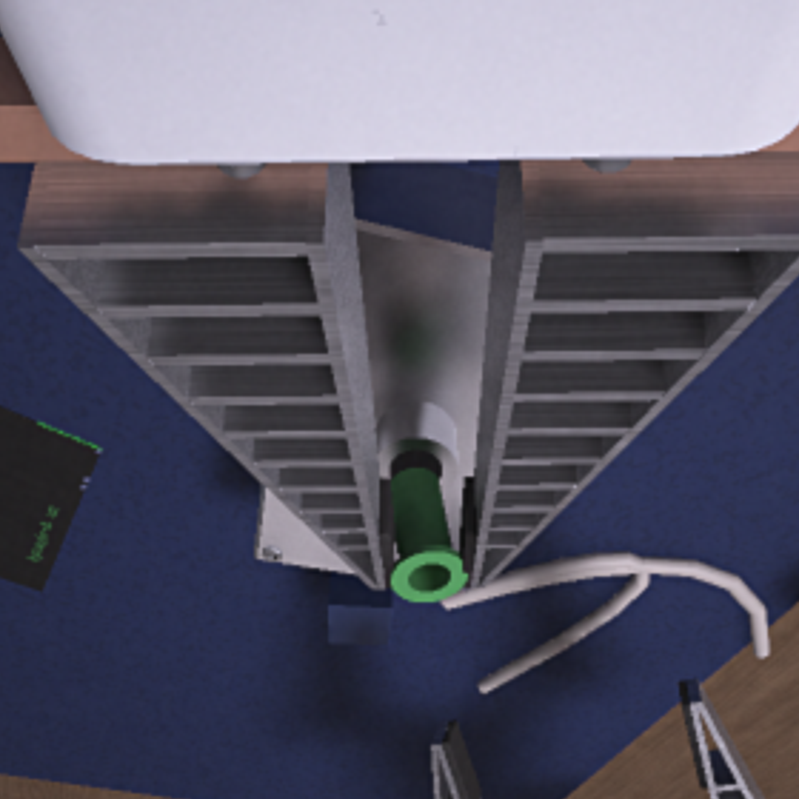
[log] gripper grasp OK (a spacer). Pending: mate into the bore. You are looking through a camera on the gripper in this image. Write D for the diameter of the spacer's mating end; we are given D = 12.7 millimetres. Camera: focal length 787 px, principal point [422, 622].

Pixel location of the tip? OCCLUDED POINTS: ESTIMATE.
[414, 487]
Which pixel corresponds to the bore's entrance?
[415, 470]
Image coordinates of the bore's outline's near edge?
[416, 449]
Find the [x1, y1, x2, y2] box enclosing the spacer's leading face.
[388, 467, 439, 506]
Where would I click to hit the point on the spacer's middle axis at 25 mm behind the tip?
[427, 564]
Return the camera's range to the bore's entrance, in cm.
19.8 cm
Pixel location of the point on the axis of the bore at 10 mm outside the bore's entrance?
[415, 499]
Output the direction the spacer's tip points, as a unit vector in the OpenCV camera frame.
[-0.12, -0.79, 0.60]
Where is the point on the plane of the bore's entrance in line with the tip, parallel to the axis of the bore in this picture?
[414, 472]
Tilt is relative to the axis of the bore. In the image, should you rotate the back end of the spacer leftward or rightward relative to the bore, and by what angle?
Leftward, 6.9°
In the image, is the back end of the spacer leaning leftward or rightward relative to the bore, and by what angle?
Rightward, 6.9°
